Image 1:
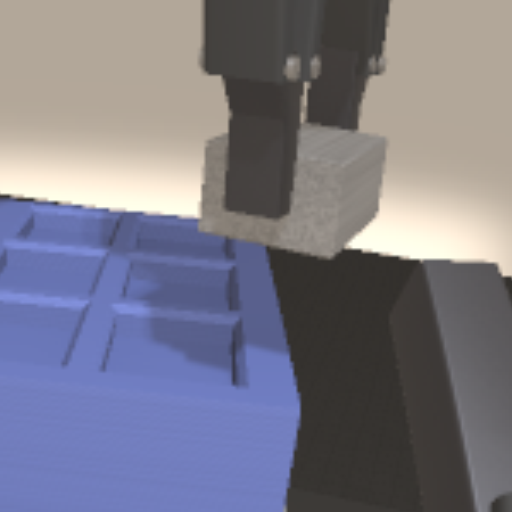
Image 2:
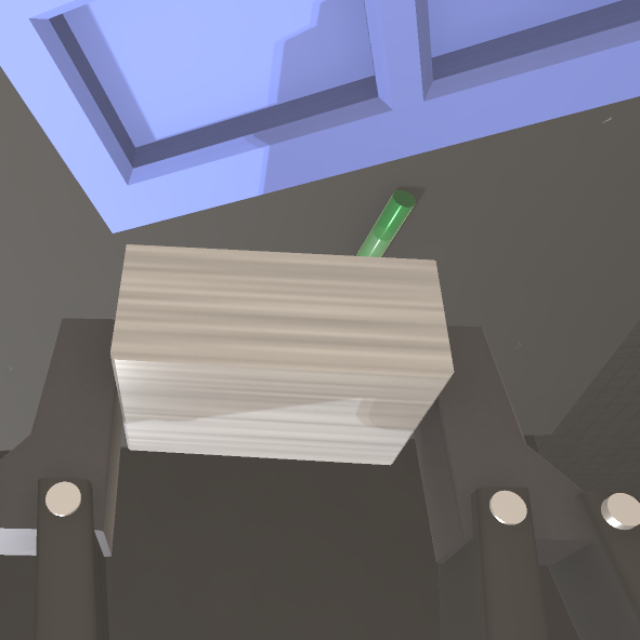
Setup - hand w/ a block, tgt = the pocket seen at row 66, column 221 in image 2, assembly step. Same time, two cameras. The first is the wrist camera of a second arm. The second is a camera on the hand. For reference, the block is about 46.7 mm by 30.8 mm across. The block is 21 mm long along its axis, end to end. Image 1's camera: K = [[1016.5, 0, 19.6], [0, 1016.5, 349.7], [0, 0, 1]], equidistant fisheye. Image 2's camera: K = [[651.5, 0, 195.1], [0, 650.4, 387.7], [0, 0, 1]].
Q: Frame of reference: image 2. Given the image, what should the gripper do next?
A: Turn the block 21° anticlockwise, as seen from its tail end. Move the block 0.73 cm to the left and 2.47 cm toward the viewer. Then guide it straight in.

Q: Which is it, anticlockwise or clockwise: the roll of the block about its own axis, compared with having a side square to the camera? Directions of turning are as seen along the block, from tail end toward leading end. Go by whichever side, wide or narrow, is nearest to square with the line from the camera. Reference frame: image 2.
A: Clockwise
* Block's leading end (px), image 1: (293, 224)
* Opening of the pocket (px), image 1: (172, 341)
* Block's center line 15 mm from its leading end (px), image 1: (301, 162)
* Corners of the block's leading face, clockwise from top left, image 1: (201, 232), (264, 196), (374, 218), (329, 259)
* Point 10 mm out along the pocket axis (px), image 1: (176, 302)
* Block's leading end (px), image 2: (269, 310)
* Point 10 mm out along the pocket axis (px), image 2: (220, 105)
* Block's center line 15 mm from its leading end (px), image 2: (269, 385)
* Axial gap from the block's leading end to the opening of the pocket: 3.20 cm
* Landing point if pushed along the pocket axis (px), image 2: (264, 181)
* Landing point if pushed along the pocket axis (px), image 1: (276, 352)
